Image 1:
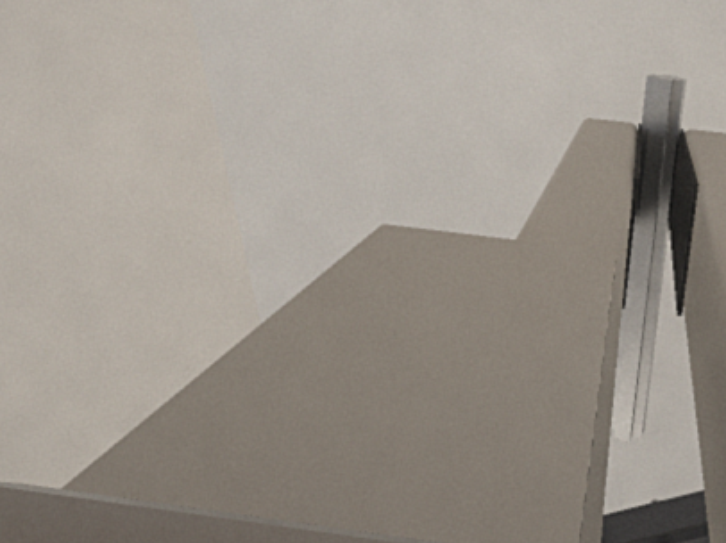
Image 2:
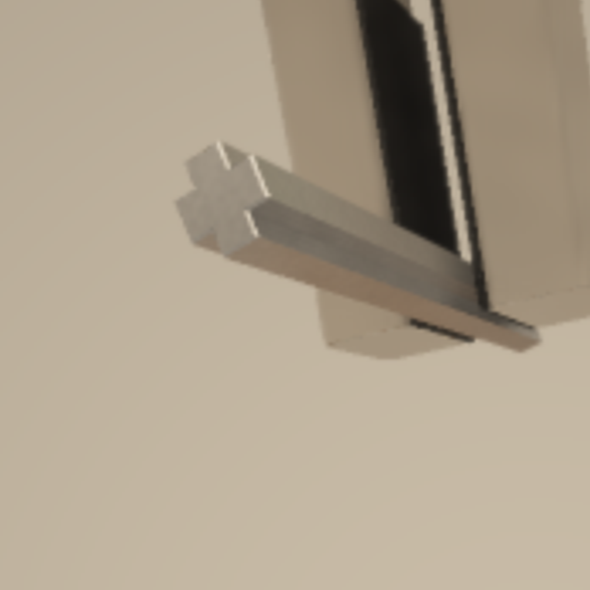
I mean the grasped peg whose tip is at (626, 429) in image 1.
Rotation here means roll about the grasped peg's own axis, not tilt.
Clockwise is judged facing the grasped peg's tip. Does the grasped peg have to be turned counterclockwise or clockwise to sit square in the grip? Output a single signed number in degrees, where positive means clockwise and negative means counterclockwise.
13.5
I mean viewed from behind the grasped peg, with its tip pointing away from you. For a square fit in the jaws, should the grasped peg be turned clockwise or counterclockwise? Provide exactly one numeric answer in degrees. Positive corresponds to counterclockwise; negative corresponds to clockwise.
13.5
